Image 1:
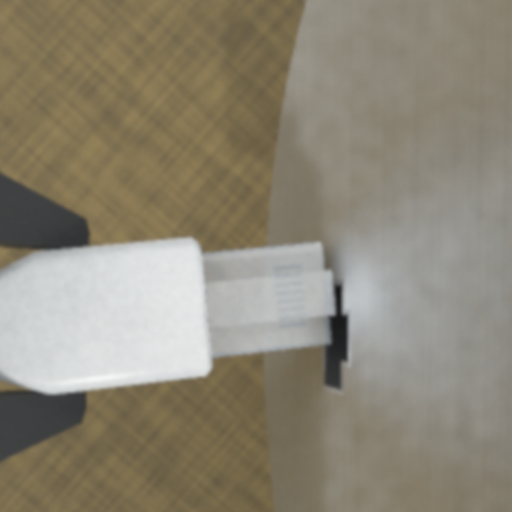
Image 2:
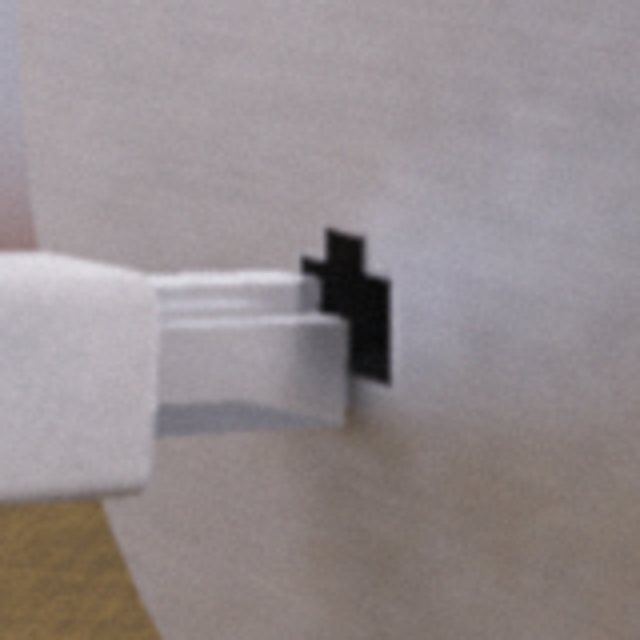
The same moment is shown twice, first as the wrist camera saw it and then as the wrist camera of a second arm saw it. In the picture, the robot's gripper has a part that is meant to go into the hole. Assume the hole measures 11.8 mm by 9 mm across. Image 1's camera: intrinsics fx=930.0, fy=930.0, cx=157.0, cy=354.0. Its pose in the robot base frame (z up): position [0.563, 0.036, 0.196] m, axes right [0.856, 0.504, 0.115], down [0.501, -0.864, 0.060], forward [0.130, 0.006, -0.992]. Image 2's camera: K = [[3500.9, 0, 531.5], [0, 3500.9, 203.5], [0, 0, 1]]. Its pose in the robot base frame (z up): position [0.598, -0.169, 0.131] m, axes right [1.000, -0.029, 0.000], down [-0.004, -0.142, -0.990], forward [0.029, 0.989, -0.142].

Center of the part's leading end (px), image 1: [317, 293]
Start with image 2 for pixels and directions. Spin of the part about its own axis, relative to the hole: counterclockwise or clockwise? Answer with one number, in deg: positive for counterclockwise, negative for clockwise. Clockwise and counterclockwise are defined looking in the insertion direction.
+1
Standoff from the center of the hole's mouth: 0.9 mm
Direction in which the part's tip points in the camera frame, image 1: [0.98, -0.11, 0.18]
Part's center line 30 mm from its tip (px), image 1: [63, 321]
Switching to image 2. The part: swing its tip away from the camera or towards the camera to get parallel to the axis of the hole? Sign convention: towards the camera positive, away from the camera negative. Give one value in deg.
+6
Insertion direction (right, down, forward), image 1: [0.99, -0.01, 0.11]
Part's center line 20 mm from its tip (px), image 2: [23, 375]
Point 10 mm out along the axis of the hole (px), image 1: [247, 337]
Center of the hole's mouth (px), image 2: [346, 319]
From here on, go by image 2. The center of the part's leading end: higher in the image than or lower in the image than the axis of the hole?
Lower
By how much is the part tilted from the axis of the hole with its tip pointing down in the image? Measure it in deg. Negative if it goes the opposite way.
+3
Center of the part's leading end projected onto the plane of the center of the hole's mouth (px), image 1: [325, 293]
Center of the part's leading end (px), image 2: [296, 361]
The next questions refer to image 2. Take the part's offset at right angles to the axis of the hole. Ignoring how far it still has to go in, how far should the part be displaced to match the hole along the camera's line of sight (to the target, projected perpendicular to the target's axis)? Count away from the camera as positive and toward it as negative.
-5.5 mm
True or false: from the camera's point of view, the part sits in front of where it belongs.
False
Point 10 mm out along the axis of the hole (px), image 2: [204, 335]
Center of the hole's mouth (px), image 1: [333, 336]
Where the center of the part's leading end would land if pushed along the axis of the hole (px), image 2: [309, 359]
